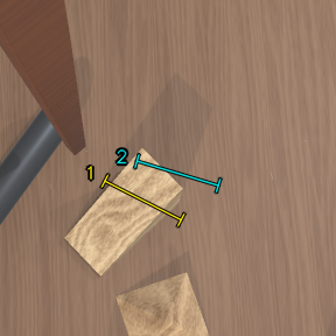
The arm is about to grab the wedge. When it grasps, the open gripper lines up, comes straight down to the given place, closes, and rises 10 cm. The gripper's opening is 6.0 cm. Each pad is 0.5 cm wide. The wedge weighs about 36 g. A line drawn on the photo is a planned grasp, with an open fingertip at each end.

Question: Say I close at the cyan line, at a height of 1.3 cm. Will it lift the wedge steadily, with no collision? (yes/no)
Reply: no
